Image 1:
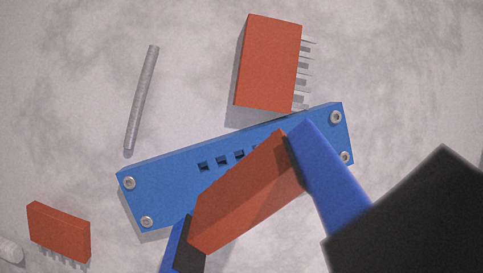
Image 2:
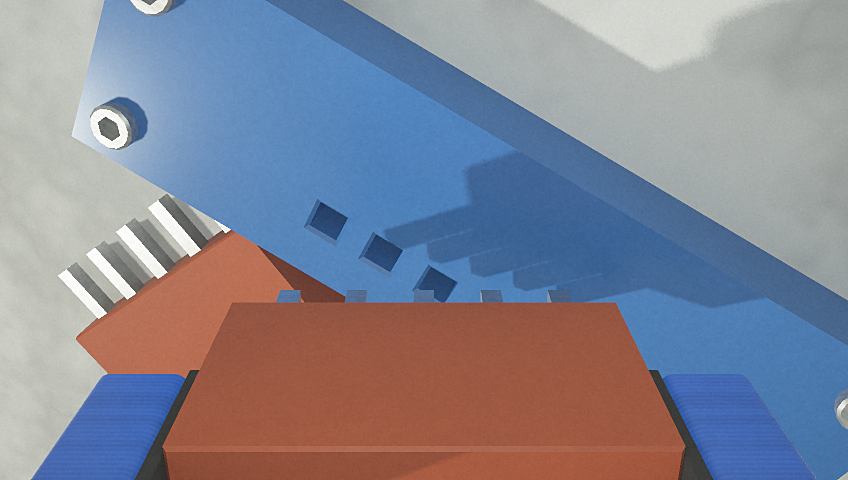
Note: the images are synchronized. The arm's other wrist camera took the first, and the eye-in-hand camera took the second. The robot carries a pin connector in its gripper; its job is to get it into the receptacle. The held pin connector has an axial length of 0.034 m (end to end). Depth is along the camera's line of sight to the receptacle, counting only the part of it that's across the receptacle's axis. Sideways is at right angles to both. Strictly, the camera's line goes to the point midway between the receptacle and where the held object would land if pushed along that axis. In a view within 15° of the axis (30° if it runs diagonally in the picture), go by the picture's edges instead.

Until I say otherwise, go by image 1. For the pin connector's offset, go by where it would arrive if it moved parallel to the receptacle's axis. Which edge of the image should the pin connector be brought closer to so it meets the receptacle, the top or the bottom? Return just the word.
top
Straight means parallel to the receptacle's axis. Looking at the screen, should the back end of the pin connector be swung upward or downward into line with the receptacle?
upward
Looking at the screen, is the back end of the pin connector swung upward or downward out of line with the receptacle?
downward
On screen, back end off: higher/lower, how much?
Lower, 15°
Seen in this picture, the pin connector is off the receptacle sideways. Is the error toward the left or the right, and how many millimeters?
Toward the right, 1 mm
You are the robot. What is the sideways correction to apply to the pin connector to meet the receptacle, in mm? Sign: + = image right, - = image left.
-1 mm
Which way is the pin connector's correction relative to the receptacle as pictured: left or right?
Left
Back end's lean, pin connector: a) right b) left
b
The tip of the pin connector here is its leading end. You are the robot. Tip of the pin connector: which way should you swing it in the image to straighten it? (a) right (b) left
b
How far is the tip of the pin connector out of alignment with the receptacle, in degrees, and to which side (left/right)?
6 degrees, right
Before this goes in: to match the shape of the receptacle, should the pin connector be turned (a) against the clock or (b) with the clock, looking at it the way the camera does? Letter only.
b
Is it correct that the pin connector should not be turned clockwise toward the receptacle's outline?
No
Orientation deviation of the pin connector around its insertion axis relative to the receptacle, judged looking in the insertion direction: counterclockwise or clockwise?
counterclockwise
